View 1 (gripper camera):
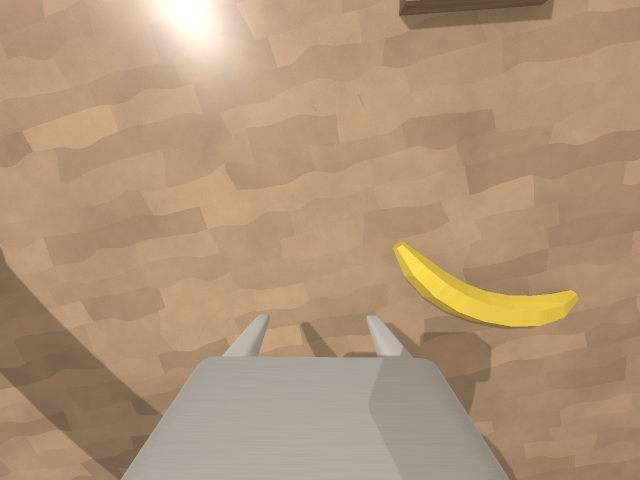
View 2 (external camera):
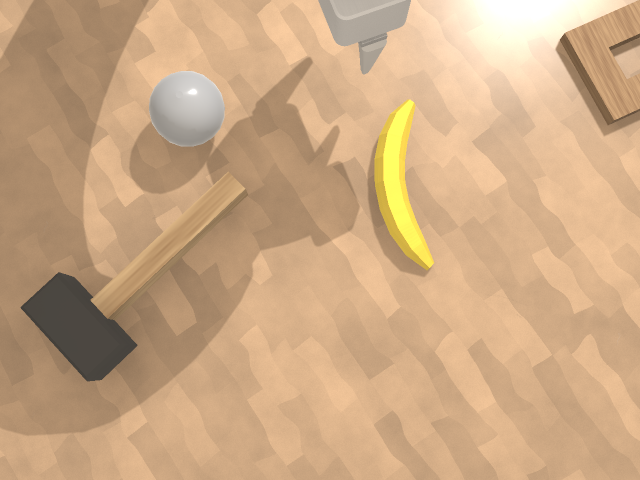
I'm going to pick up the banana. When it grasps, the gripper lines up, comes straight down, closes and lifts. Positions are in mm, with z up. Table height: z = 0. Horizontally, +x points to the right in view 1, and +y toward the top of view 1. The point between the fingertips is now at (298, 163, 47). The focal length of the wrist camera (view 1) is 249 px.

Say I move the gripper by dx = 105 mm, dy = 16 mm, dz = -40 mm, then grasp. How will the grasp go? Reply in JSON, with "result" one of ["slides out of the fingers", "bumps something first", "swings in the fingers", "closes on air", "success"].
{"result": "bumps something first"}

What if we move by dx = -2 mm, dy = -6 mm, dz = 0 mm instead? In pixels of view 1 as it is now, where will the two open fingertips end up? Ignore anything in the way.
(267, 325) and (363, 326)

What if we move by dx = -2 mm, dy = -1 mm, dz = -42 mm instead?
(277, 291) and (353, 292)

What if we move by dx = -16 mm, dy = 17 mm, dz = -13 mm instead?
(248, 285) and (340, 286)

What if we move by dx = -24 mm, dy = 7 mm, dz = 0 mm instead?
(231, 307) and (329, 308)

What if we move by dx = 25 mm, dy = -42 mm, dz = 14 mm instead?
(308, 389) and (407, 389)

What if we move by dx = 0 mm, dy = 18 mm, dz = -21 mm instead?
(274, 279) and (362, 280)

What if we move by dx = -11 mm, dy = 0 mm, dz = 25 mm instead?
(240, 341) and (354, 342)

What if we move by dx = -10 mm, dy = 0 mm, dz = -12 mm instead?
(259, 308) and (349, 309)
